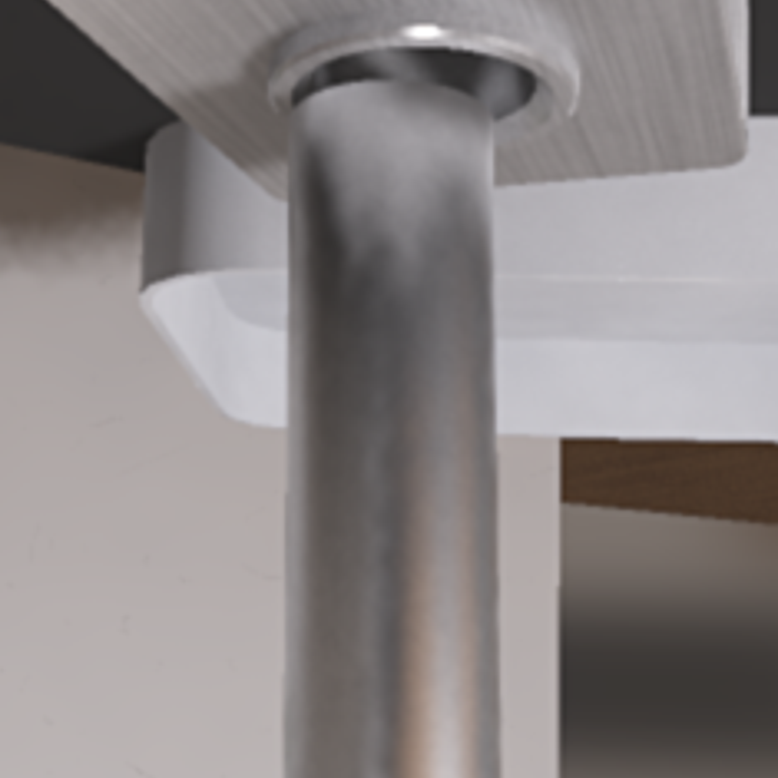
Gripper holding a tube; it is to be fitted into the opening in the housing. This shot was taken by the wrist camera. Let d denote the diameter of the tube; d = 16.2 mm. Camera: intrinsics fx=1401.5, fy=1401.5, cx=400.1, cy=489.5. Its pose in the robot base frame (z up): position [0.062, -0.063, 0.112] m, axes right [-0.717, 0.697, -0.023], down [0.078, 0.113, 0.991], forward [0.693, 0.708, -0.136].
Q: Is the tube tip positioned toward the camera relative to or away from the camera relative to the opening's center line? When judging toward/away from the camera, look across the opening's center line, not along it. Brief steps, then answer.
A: Tip at (391, 124), opening at (422, 104)
Gap along the axis ≈ 0.4 mm
Pushed straight in, it lands at (391, 120)
Its miss has a component of 16.1 px away from the camera
Scale that way ≈ 5.11 px/mm
Offset = 16.1 / 5.11 = 3.2 mm
Answer: Away

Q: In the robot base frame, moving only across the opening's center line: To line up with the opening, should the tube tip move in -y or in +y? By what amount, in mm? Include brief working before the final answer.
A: Move right ≈ 2.5 mm, along [-0.71, 0.70, 0.00]
Move away from the camera ≈ -3.1 mm, along [0.70, 0.71, 0.00]
y: 2.5 × 0.7 + -3.1 × 0.71 = -0.5 mm
Answer: -y, 0.5 mm

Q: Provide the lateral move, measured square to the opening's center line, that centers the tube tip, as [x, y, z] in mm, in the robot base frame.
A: [-4.0, -0.5, 0.0]

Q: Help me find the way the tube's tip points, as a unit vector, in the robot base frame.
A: [0.03, -0.01, -1.00]

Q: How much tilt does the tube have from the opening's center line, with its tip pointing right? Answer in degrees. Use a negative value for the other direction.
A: -1

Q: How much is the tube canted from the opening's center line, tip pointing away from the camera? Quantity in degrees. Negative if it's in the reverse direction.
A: 1

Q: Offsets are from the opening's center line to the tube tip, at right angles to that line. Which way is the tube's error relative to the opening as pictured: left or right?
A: Left

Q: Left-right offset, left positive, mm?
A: 2.5 mm

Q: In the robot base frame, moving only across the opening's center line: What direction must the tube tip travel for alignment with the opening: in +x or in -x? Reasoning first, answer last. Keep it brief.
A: Move right ≈ 2.5 mm, along [-0.71, 0.70, 0.00]
Move away from the camera ≈ -3.1 mm, along [0.70, 0.71, 0.00]
x: 2.5 × -0.71 + -3.1 × 0.7 = -3.9 mm
Answer: -x

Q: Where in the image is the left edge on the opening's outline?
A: (309, 102)

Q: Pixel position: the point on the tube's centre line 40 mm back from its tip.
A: (392, 627)

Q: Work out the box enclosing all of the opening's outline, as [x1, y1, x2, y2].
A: [309, 54, 536, 147]

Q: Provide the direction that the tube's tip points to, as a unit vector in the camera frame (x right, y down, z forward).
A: [0.00, -0.99, 0.15]

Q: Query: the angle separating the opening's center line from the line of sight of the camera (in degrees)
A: 67°

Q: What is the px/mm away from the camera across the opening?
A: 5.3

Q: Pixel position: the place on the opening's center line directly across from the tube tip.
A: (422, 109)

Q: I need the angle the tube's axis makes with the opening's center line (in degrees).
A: 2°
